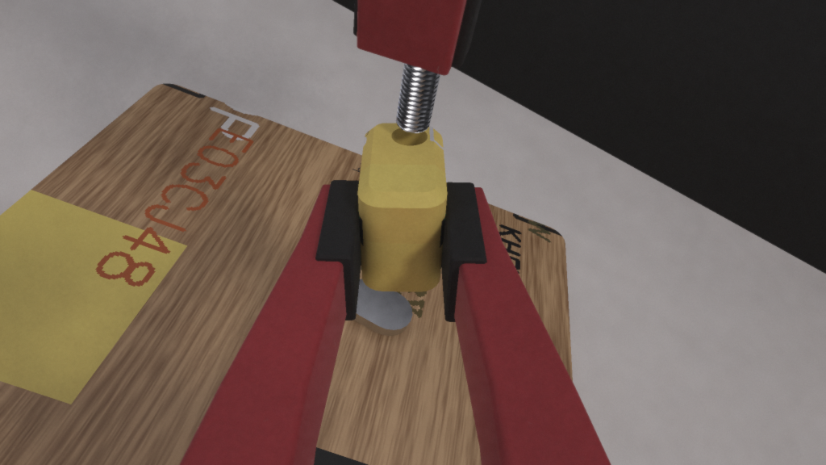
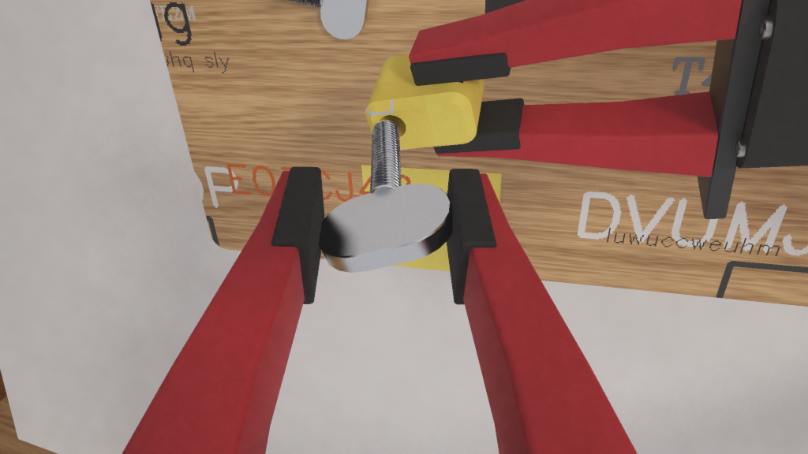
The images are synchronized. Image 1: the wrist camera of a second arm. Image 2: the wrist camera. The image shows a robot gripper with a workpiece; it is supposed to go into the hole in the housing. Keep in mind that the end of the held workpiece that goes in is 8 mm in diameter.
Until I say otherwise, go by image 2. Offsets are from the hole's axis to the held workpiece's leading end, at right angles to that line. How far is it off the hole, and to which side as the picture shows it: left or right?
1.3 mm to the left

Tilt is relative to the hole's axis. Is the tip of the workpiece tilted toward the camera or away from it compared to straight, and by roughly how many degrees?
Away from the camera, 13°

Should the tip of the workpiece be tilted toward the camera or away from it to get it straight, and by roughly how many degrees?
Toward the camera, 13°

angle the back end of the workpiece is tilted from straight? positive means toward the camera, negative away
+13°

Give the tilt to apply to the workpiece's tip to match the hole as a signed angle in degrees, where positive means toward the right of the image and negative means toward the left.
+9°

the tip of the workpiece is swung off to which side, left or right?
left

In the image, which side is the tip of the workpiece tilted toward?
Left
